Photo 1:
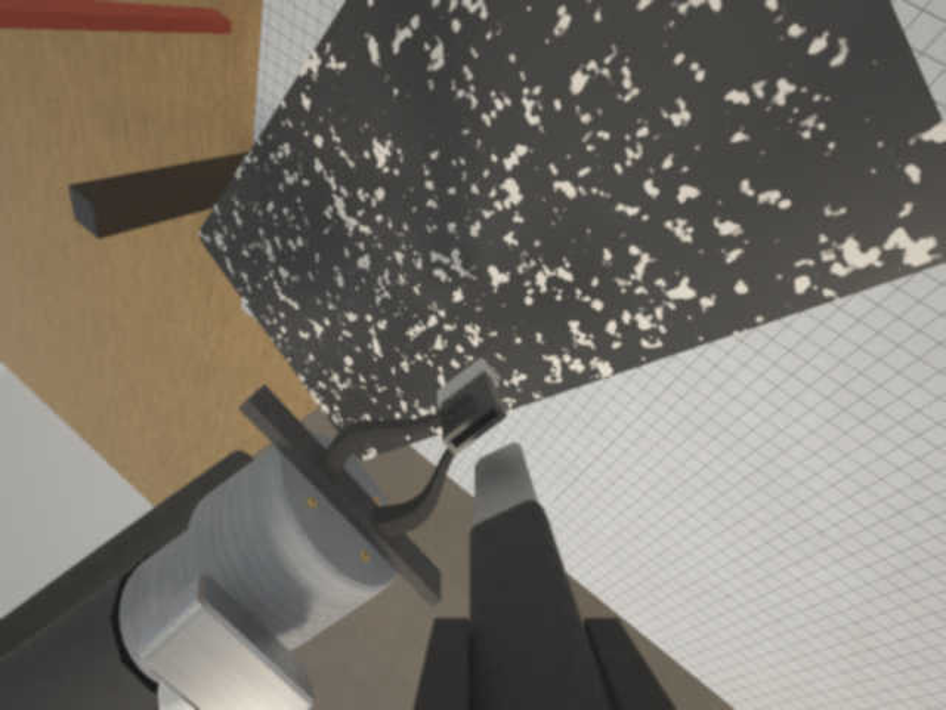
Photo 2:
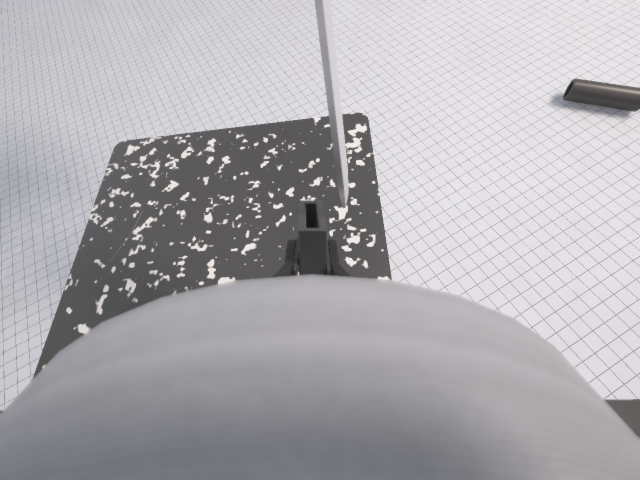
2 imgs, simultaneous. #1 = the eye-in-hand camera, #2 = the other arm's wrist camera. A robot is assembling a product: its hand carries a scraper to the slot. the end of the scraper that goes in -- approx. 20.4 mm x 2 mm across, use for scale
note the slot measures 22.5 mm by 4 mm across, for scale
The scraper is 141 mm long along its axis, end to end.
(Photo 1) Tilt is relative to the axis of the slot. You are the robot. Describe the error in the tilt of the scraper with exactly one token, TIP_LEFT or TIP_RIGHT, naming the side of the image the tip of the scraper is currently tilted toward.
TIP_RIGHT
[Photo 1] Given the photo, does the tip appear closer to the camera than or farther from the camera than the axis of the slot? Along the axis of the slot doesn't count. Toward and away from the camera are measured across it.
Farther
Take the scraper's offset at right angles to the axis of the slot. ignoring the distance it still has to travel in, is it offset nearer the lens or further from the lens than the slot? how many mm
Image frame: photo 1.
further from the lens, 10.2 mm
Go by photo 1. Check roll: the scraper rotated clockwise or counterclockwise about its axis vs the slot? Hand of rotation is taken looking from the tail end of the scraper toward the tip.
Clockwise
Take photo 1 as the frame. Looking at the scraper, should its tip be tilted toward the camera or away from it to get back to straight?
toward
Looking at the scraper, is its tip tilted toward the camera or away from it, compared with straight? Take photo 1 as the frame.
away
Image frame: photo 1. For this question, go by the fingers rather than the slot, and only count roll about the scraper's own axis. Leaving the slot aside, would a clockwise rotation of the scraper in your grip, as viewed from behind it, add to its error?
No
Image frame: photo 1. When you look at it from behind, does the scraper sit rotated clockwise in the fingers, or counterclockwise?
counterclockwise
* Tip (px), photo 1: (497, 450)
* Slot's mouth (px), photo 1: (474, 428)
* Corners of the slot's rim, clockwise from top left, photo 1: (450, 440), (492, 408), (498, 415), (456, 447)
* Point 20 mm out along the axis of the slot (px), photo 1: (478, 450)
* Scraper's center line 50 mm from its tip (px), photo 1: (505, 503)
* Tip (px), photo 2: (345, 200)
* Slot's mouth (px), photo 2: (311, 213)
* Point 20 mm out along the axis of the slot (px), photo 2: (311, 156)
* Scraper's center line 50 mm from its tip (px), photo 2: (326, 31)
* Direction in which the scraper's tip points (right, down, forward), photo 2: [0.15, 0.88, 0.44]
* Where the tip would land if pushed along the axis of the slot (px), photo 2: (345, 211)
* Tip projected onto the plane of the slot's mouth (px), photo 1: (495, 446)
